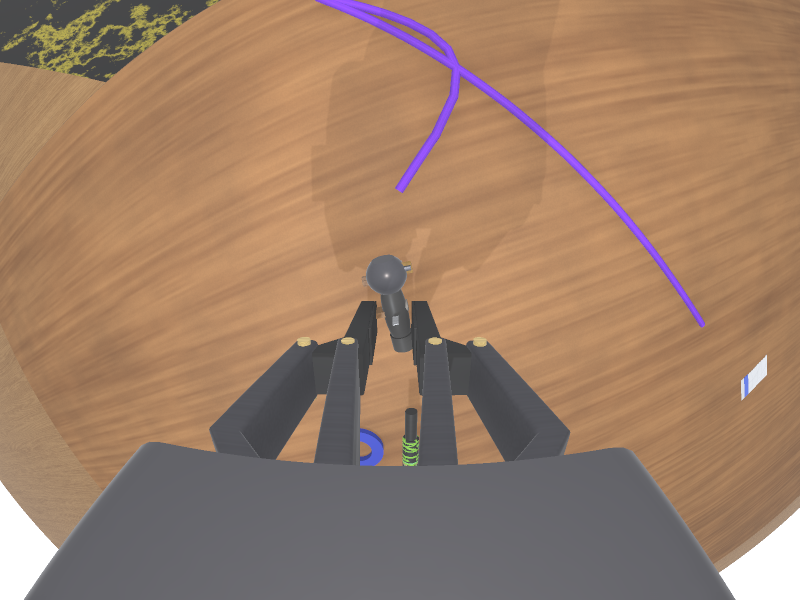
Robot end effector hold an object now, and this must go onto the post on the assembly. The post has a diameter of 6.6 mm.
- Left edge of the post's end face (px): (405, 411)
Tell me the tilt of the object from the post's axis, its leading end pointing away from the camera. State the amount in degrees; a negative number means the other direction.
8
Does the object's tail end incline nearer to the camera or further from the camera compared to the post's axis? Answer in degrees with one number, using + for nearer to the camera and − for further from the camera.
8
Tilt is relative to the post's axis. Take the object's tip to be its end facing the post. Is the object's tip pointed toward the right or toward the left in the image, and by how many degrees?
Toward the right, 12°
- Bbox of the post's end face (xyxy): [405, 407, 417, 414]
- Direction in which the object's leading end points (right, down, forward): [0.21, 0.88, 0.43]
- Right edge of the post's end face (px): (417, 411)
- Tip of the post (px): (411, 411)
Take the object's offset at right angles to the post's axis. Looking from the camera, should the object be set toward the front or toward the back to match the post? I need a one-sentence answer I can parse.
It should be set toward the front.
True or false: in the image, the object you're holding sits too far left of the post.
True
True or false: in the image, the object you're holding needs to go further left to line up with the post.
False
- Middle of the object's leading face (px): (404, 346)
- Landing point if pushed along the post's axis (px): (404, 409)
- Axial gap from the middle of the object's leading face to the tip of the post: 37.6 mm
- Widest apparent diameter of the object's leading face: 22 px
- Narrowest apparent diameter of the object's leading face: 12 px
